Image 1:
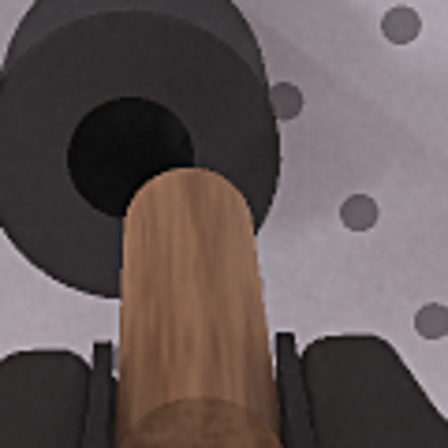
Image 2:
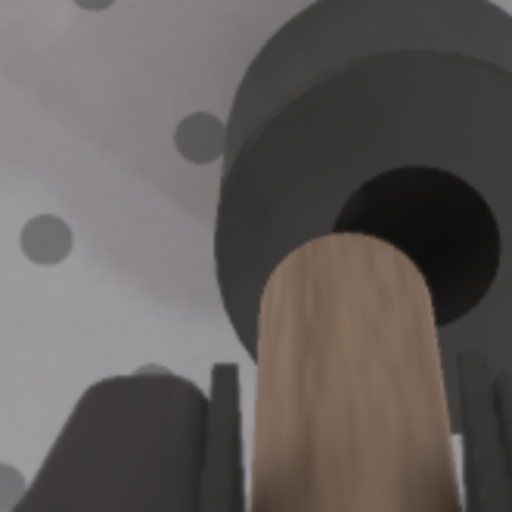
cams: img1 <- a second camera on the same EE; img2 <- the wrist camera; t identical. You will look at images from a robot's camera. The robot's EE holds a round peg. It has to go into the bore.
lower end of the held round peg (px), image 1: (188, 229)
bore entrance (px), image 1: (130, 158)
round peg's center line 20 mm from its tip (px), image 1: (193, 331)
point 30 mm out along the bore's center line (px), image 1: (124, 289)
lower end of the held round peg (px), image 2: (346, 317)
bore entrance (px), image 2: (415, 248)
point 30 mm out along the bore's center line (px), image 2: (440, 427)
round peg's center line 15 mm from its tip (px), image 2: (350, 414)
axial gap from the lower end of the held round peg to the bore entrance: 15.4 mm
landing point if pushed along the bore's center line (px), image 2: (342, 236)
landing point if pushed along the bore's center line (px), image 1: (185, 168)

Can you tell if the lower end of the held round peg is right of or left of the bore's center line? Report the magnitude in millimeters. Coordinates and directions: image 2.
3.9 mm left

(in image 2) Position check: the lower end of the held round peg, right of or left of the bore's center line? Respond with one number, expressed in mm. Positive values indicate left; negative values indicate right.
+3.9

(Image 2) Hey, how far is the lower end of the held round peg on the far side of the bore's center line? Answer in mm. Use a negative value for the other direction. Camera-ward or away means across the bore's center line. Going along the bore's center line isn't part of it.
-1.1

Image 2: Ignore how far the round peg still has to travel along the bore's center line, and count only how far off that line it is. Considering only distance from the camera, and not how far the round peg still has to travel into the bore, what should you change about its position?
Move it farther from the camera

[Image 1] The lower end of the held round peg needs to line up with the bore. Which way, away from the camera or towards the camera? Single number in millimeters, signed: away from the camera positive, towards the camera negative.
-0.7

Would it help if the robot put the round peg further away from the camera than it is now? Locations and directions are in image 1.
No
